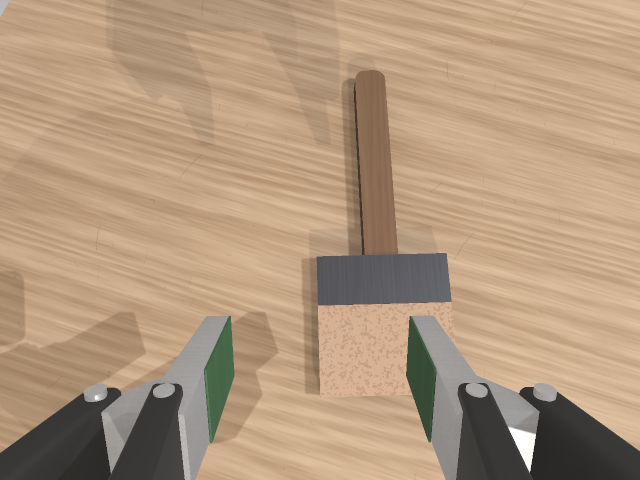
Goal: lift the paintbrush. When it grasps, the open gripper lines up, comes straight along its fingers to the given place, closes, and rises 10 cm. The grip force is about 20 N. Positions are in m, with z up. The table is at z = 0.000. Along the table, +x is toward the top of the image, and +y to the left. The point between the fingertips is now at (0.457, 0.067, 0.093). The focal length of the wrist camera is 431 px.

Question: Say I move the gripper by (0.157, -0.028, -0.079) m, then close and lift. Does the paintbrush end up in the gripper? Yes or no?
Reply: Yes

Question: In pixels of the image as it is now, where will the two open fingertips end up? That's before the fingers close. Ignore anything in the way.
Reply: (320, 76) and (415, 76)

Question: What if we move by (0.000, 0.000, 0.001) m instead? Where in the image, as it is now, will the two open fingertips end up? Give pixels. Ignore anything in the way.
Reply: (232, 346) and (408, 346)

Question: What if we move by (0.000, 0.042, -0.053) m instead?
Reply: (161, 348) and (289, 347)

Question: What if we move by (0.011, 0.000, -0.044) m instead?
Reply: (253, 322) and (386, 322)

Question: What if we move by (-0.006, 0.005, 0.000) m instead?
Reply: (215, 366) and (391, 365)
